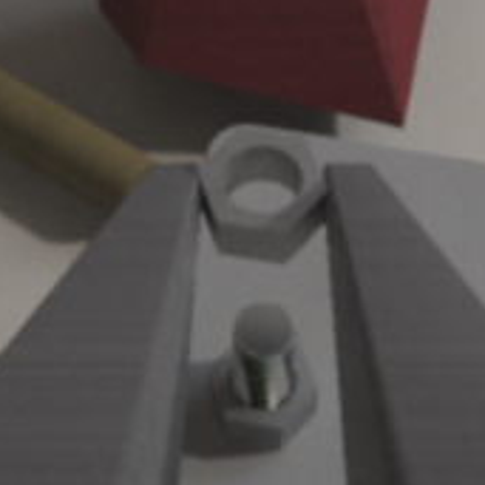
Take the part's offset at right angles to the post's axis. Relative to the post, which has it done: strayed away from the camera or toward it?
away

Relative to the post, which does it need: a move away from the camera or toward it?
toward

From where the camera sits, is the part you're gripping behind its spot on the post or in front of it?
Behind

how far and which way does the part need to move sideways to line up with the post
0.7 mm right
